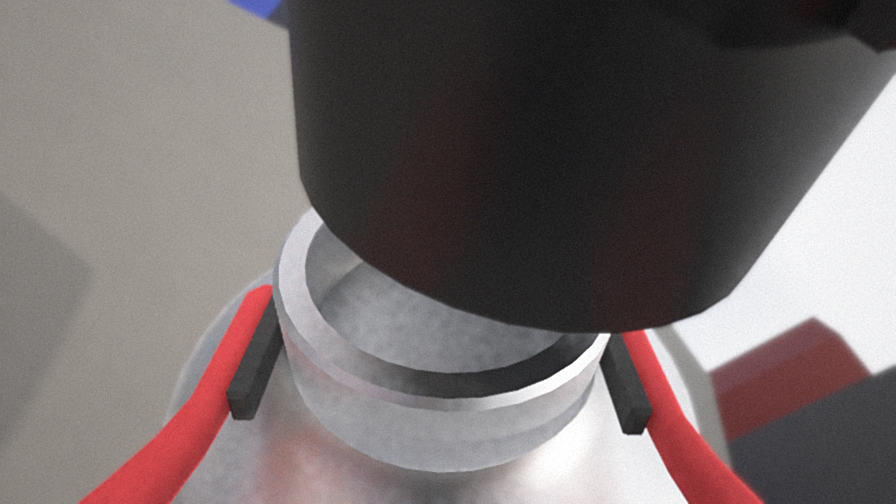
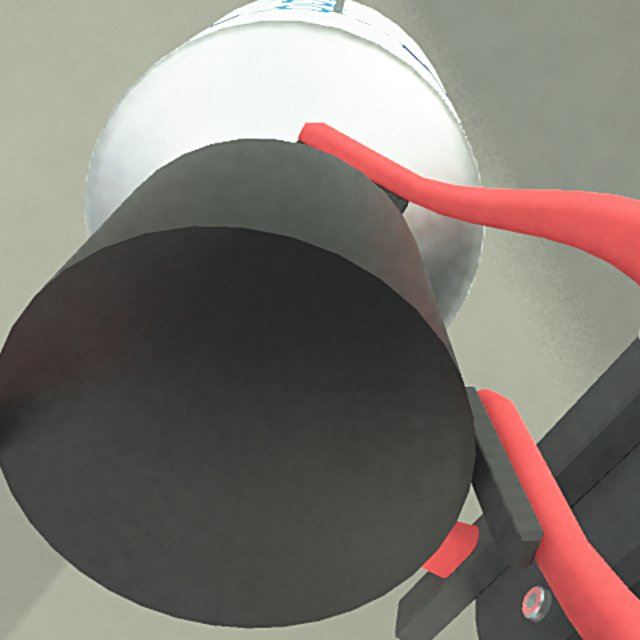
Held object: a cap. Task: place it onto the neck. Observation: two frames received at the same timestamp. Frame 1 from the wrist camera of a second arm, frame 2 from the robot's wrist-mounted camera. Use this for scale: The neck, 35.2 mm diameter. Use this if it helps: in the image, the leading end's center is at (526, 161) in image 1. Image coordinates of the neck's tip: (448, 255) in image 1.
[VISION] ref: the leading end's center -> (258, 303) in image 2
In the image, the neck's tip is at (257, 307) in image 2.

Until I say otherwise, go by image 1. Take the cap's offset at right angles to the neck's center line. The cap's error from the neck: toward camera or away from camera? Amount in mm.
Away from camera, 2.1 mm.

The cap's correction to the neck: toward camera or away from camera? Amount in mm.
Toward camera, 2.1 mm.

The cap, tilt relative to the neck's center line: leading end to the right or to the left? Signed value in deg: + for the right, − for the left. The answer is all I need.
-4
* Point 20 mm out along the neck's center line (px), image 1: (462, 65)
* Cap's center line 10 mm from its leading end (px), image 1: (555, 53)
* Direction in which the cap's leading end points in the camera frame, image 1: [-0.13, 0.73, 0.67]
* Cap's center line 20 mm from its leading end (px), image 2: (240, 387)
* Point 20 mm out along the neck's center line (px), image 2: (235, 387)
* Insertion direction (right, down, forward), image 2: [0.15, -0.51, 0.85]
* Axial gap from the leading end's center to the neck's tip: 10.9 mm
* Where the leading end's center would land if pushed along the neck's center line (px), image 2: (268, 266)
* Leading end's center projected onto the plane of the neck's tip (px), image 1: (509, 249)
